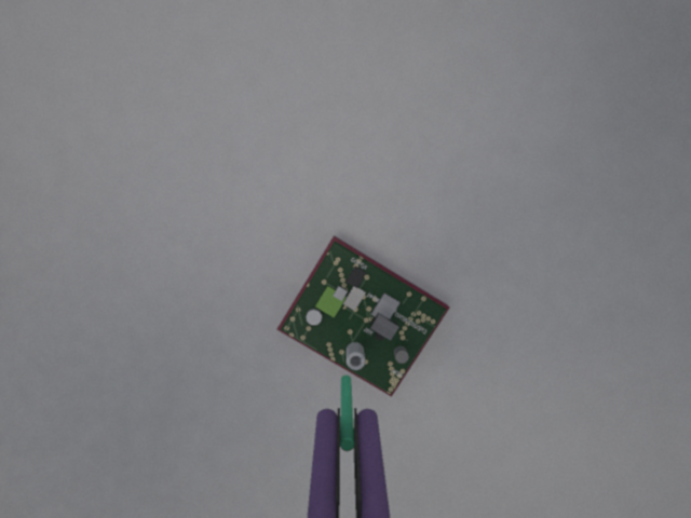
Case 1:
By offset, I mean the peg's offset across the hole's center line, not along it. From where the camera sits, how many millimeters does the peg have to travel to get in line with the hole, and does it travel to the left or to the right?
4 mm, to the right
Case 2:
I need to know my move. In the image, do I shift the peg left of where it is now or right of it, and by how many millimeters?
Right of it, 4 mm
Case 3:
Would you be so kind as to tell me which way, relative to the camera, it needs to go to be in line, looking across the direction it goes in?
Toward the camera
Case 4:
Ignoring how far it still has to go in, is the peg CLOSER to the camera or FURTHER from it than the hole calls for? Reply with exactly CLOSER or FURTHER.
FURTHER
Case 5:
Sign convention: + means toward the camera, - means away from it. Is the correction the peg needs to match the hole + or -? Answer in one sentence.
The correction is +.
